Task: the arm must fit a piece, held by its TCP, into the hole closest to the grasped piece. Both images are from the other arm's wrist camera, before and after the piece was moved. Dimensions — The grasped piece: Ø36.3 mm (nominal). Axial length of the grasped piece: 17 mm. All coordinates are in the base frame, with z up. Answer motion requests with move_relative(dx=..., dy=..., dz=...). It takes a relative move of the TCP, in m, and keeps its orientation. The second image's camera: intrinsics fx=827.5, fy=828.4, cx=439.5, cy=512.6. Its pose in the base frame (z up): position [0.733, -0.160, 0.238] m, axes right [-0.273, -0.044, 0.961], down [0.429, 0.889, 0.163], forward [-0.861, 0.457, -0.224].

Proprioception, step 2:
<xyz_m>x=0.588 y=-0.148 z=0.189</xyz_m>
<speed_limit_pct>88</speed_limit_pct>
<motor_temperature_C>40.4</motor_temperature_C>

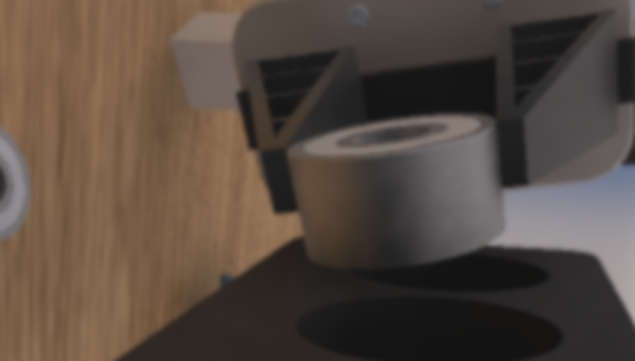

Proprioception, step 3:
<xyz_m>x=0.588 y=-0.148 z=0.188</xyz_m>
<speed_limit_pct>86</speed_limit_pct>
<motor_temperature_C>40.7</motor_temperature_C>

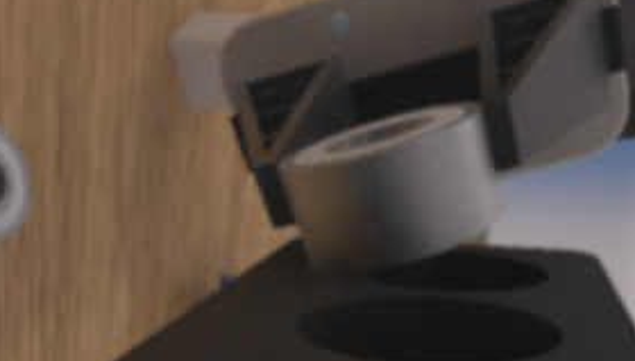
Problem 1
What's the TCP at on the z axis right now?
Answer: 0.188 m

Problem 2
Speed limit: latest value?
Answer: 86%

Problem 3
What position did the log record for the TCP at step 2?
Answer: x=0.588 y=-0.148 z=0.189

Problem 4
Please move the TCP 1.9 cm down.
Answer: move_relative(dx=0.000, dy=0.000, dz=-0.019)
